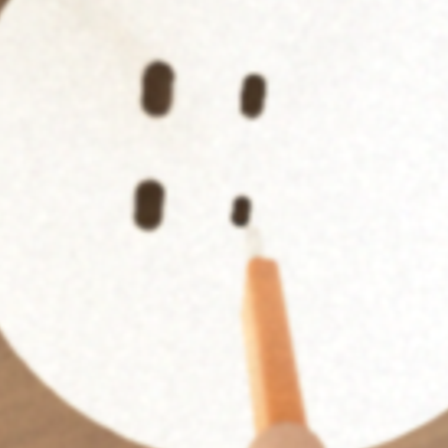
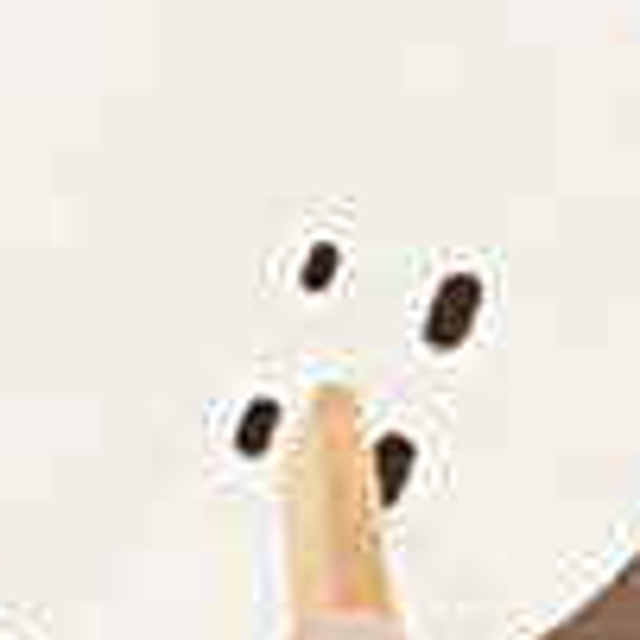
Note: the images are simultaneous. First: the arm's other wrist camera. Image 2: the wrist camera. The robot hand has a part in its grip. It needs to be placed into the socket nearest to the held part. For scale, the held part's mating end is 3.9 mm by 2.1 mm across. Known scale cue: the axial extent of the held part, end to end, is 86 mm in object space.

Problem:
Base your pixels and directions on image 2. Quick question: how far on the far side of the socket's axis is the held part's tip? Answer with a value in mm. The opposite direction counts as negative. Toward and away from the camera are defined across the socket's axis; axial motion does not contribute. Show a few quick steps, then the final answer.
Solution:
Image 2: tip at (313, 369), socket at (320, 267)
Image 1: tip at (252, 240), socket at (241, 211)
Let g be the gap along the axis, d the offset away from image 2's camera, and s the offset to the right in image 2
s ≈ -1.4 mm
In image 2 it looks 7.3 mm out along the axis: 0.3 g + 0.95 d + 0.01 s = 7.3
In image 1 it looks 3.4 mm out along the axis: 0.38 g - 0.9 d + 0.22 s = 3.4
Solving: g = 16.0 mm, d = 2.6 mm
Final answer: 2.6
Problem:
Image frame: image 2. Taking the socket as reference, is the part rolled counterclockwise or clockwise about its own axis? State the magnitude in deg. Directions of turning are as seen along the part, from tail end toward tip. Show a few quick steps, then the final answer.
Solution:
Across its tip, its midline runs from (300, 364) to (326, 373)
Matched to the socket, that would run from (300, 364) to (326, 373)
So it's rolled about 0°
Final answer: 0 degrees
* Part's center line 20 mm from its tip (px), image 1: (263, 316)
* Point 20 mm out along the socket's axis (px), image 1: (251, 279)
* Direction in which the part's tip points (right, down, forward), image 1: [-0.03, -0.54, 0.84]
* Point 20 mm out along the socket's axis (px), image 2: (330, 352)
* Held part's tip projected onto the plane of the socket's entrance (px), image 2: (306, 300)
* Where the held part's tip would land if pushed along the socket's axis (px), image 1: (244, 188)
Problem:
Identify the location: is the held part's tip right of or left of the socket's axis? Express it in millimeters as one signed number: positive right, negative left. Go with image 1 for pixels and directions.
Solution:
0.7
